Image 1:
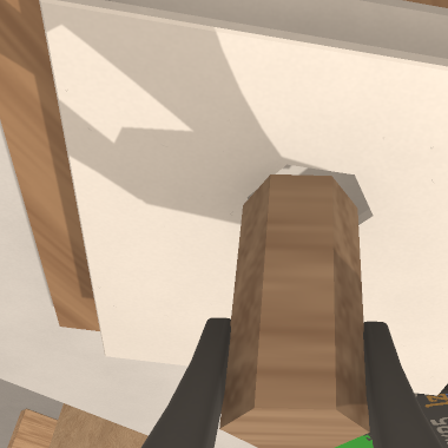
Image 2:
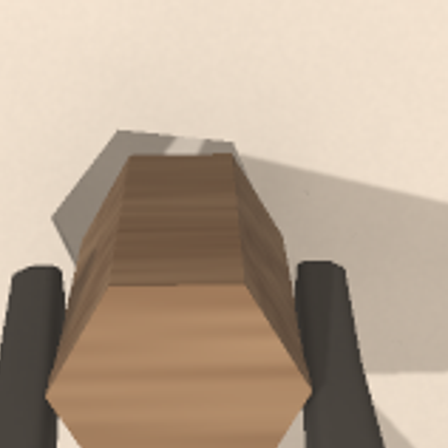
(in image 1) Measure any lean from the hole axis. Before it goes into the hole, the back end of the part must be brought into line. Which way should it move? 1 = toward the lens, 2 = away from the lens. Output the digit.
1
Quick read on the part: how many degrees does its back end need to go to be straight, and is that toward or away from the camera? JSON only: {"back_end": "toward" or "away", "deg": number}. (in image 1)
{"back_end": "toward", "deg": 2.8}
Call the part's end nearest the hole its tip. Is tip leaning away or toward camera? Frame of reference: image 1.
toward
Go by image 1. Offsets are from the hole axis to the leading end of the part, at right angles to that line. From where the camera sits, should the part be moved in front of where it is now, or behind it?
behind
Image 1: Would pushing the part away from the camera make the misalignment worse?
No
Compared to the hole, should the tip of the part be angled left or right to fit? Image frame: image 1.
Right.
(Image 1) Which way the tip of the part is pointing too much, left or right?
It points too much to the left.
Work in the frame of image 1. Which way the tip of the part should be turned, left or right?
It should be turned to the right.
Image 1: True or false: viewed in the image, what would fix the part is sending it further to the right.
True
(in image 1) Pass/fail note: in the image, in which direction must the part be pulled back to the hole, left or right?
Right
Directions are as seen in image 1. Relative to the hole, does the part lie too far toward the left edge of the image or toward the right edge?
It lies too far toward the left edge.
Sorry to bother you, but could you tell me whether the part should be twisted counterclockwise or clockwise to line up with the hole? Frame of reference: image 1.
Clockwise
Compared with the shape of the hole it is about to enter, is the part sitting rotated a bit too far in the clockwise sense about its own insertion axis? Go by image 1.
No
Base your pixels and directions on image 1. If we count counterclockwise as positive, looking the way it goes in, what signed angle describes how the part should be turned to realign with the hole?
-8.1°
